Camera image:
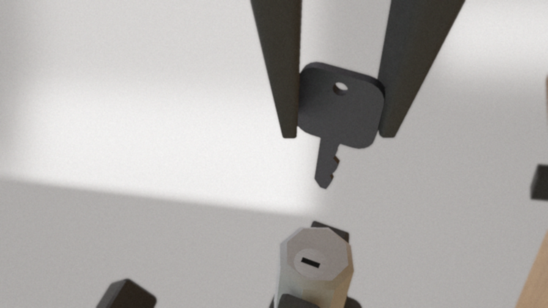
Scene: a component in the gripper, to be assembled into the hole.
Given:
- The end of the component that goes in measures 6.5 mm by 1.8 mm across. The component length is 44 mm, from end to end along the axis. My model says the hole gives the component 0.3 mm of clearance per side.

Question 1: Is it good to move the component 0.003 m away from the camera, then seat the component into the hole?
Yes. It's already straight, so go ahead.

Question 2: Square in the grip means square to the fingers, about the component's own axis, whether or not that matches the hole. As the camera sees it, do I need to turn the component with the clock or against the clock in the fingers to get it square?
against

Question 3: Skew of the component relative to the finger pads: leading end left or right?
Left

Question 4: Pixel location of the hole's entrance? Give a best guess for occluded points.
(310, 262)

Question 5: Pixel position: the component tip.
(323, 186)

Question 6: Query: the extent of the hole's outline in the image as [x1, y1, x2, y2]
[300, 256, 320, 268]

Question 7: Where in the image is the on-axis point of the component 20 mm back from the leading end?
(332, 140)

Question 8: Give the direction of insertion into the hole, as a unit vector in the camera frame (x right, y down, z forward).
[-0.05, 0.69, 0.72]

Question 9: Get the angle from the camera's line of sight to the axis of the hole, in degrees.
33.0 degrees

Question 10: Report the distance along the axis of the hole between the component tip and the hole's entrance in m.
0.048 m

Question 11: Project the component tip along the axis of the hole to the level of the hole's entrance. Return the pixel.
(308, 270)
